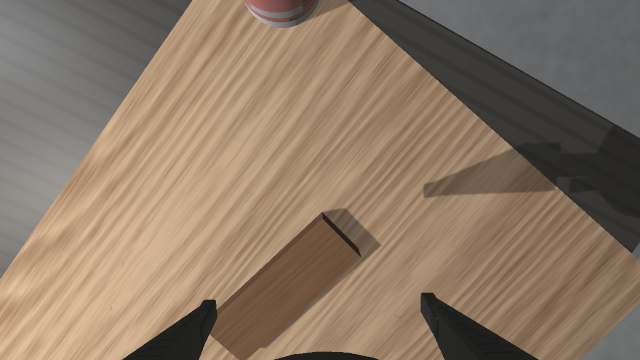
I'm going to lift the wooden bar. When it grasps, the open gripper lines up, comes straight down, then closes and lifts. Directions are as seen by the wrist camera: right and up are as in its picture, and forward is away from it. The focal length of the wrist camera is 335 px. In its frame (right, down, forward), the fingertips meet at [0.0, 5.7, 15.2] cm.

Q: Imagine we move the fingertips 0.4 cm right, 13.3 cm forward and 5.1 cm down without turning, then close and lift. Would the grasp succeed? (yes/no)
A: no
